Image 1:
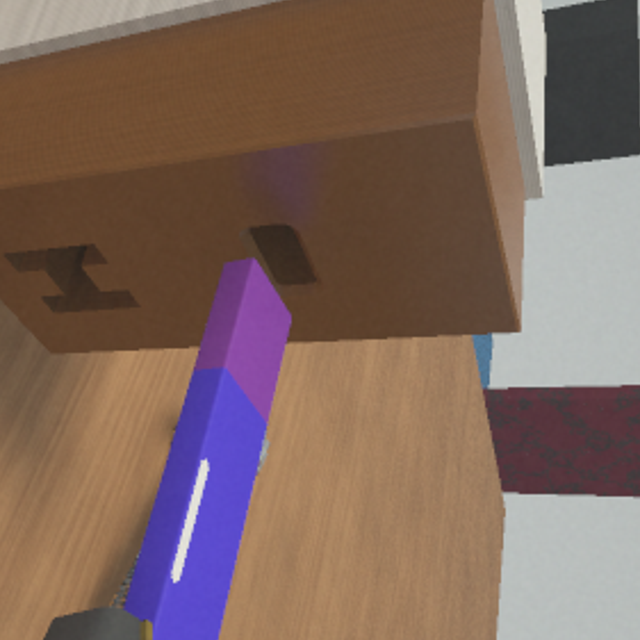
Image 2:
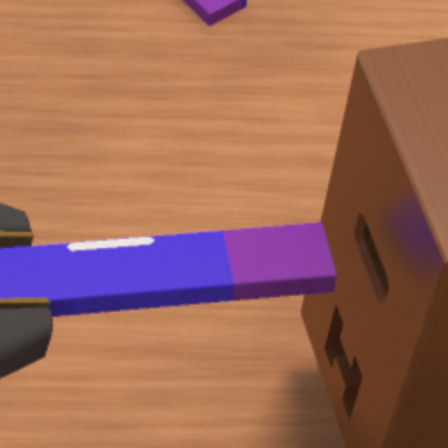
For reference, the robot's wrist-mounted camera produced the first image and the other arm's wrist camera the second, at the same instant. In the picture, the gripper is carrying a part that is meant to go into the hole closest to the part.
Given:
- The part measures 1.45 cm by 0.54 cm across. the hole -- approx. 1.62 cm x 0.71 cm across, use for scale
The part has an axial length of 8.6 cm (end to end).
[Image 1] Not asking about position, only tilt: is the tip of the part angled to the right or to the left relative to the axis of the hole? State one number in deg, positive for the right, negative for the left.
+3
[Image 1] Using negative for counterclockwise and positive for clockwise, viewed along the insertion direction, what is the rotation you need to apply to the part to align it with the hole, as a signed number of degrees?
+7°
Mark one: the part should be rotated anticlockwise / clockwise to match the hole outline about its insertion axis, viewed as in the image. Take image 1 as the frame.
clockwise
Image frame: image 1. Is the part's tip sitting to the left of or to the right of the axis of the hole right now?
left
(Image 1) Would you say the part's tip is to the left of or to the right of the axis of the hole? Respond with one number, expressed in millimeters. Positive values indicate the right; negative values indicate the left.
-2.8
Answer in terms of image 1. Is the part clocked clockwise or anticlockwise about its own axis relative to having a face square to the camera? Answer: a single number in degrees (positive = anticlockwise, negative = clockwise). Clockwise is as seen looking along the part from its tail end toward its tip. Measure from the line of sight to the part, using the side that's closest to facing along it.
+34
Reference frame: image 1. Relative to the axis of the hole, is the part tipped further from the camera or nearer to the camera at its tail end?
nearer
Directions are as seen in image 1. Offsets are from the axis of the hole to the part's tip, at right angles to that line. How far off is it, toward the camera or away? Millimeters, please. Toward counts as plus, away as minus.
+2.3 mm
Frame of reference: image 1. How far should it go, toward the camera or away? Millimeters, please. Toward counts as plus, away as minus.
-2.3 mm
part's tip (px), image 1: (258, 291)
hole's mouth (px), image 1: (282, 262)
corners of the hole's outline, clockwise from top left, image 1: (245, 233), (288, 228), (317, 289), (276, 292)
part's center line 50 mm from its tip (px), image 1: (180, 591)
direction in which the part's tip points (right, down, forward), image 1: [0.26, -0.79, 0.55]
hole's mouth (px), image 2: (371, 258)
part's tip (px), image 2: (327, 256)
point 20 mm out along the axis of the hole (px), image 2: (275, 275)
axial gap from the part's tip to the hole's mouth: 7.9 mm
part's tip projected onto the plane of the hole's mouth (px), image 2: (364, 250)
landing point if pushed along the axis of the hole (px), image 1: (266, 250)
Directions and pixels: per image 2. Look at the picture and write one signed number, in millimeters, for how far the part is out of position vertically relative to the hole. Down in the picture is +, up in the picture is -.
-1.9 mm
